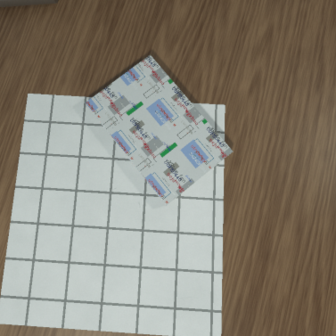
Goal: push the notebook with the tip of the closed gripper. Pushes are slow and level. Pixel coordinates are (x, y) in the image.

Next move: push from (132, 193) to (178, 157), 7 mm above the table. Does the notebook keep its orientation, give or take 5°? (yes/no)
no
